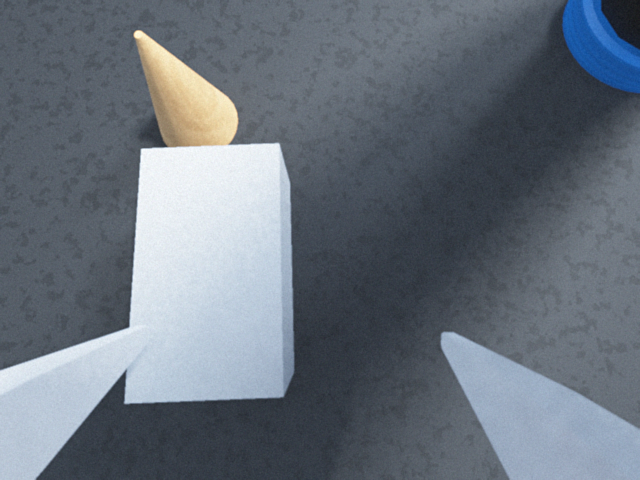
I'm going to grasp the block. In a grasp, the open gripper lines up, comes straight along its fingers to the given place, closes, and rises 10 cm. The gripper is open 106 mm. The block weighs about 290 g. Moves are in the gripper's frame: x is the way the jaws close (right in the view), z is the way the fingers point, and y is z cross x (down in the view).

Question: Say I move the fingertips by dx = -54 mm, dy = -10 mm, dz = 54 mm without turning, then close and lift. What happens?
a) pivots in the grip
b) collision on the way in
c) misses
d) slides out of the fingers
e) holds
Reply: e

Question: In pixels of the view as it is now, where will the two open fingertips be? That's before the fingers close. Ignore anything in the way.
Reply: [100, 266] and [302, 270]
